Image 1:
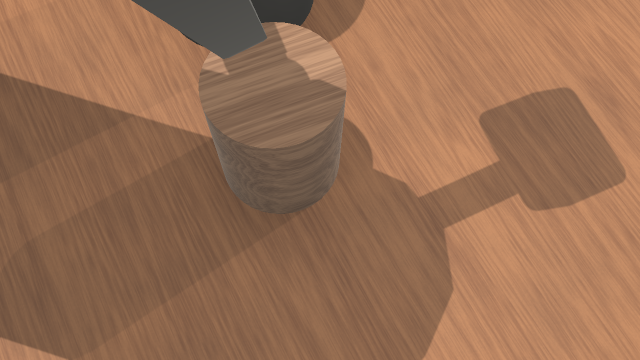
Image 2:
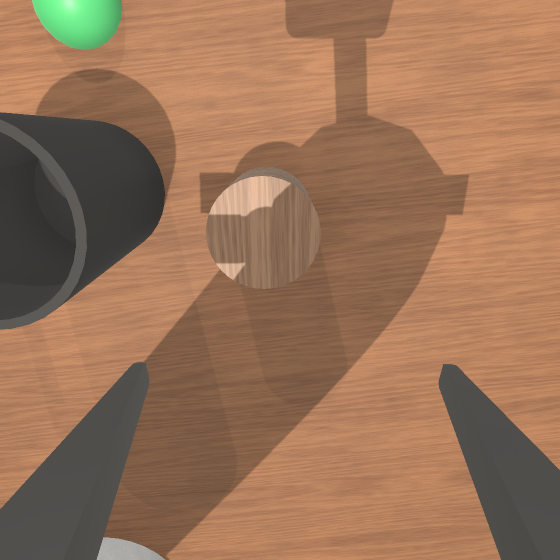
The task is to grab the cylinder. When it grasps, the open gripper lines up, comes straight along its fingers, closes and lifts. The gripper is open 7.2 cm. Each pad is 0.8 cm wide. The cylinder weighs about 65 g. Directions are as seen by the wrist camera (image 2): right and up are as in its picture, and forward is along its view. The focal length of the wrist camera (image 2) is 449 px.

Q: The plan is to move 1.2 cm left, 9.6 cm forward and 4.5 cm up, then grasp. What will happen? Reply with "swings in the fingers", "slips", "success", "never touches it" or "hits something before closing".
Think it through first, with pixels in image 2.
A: Open fingertips: [184, 231] and [340, 232]
Their height above the table: 4.2 cm
Way in: clear.
The fingers overlap it by 1.9 cm from their tips.
Width at the pads: 4.7 cm
Once gripped, the pads press on it head-on.
Weight: about 65 g
Center of mass: [265, 222]
The pads can hold that.
Answer: success

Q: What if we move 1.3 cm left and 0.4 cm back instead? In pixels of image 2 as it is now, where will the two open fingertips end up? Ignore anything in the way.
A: [88, 375] and [394, 377]

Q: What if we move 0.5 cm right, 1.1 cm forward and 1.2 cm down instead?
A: [176, 407] and [442, 409]

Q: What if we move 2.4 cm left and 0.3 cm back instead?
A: [44, 373] and [345, 375]

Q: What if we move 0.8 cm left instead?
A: [113, 371] and [406, 373]

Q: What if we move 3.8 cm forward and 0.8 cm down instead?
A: [181, 372] and [399, 373]

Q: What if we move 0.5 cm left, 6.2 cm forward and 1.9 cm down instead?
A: [183, 388] and [371, 389]

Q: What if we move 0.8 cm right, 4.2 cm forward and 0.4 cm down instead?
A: [207, 357] and [419, 358]

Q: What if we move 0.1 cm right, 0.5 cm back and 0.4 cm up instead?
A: [143, 359] and [450, 360]
